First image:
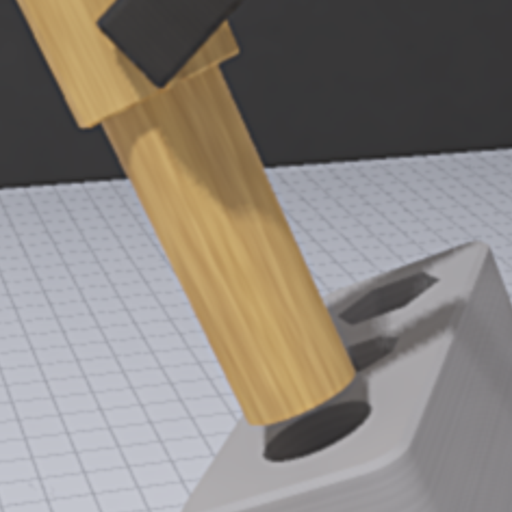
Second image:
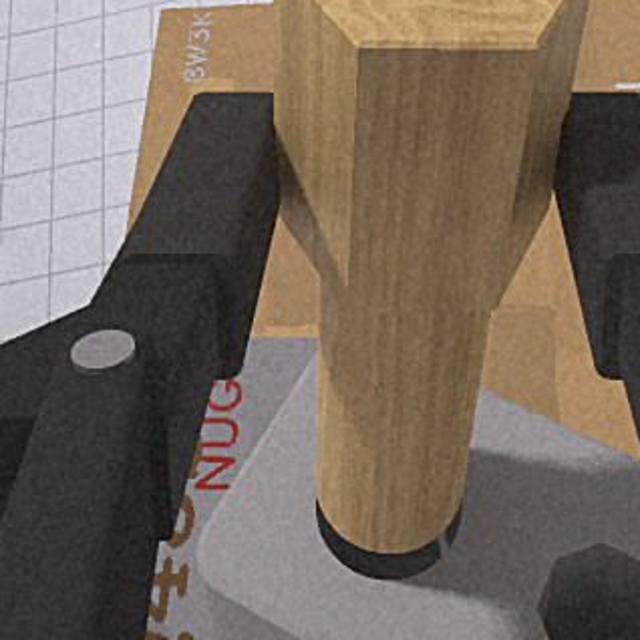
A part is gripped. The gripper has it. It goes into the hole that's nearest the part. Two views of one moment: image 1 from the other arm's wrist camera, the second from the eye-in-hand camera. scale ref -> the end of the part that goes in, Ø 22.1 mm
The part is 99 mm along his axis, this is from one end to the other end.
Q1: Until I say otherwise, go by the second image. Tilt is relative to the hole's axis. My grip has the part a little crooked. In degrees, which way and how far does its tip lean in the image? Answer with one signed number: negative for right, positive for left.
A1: 3°
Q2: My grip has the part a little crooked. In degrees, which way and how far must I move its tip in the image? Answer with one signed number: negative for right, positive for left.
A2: -3°
